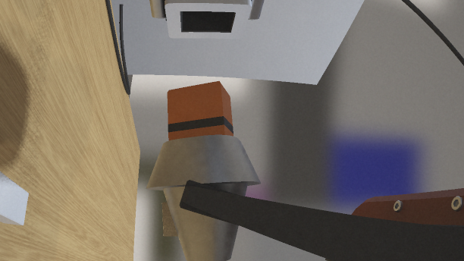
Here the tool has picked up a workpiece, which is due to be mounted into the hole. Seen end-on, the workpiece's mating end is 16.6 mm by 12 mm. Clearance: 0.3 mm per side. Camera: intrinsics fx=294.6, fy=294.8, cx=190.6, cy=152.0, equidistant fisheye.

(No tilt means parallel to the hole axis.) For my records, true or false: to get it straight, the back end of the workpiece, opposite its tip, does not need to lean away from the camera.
False
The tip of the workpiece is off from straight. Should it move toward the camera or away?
toward
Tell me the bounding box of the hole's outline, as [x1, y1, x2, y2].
[181, 12, 234, 32]
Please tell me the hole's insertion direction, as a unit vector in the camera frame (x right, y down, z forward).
[0.00, -0.99, 0.13]
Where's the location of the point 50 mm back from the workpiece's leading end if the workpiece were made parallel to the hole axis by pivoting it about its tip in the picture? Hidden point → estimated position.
(199, 256)
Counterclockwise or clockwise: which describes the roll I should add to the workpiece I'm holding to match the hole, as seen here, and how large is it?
Clockwise, 20°.
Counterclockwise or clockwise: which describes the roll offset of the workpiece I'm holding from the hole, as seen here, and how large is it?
Counterclockwise, 20°.
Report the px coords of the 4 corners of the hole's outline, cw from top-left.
(181, 12), (234, 12), (230, 32), (182, 31)
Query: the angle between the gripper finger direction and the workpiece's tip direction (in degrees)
70°
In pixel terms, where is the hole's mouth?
(207, 22)
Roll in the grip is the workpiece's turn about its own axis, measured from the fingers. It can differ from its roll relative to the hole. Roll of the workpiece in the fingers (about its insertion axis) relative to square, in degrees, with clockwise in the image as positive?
-20°
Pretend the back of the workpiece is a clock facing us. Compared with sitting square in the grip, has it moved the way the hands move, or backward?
It has moved backward, 20°.
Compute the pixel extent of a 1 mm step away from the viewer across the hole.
1.5
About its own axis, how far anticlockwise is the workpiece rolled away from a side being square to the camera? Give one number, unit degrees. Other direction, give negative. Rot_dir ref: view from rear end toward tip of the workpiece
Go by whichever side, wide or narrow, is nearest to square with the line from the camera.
17
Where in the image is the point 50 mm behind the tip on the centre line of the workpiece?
(208, 258)
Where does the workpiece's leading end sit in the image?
(199, 91)
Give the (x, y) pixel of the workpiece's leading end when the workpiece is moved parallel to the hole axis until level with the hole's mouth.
(198, 22)
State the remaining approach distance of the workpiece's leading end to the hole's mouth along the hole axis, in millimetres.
25.5 mm
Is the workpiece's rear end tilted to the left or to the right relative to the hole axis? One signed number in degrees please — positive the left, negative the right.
-3
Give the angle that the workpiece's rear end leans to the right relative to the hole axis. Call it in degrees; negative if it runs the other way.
3
